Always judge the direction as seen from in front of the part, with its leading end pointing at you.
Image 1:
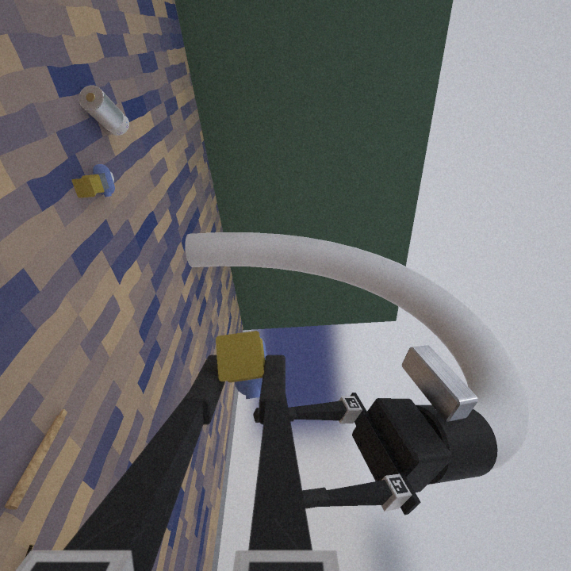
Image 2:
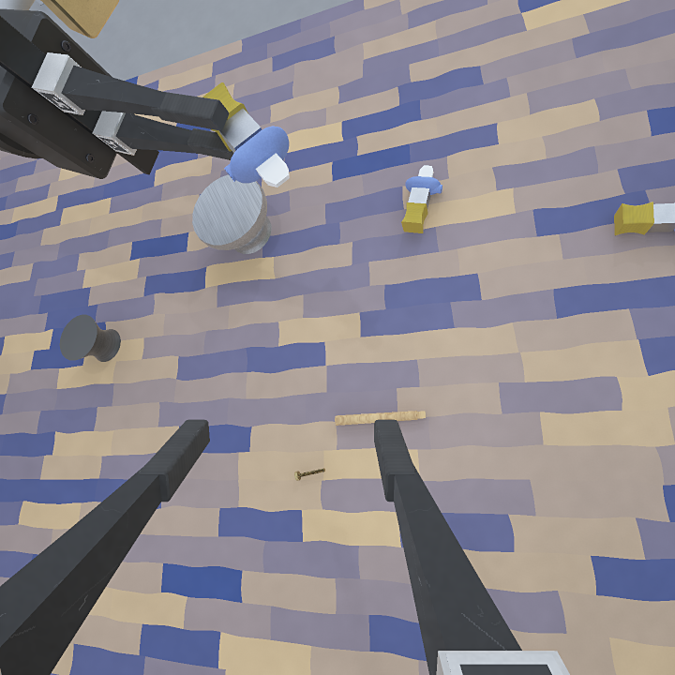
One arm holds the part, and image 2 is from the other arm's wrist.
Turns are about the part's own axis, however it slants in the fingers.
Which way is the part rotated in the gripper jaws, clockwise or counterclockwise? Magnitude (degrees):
clockwise, 8.0°
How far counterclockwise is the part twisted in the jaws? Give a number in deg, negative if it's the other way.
-8.0
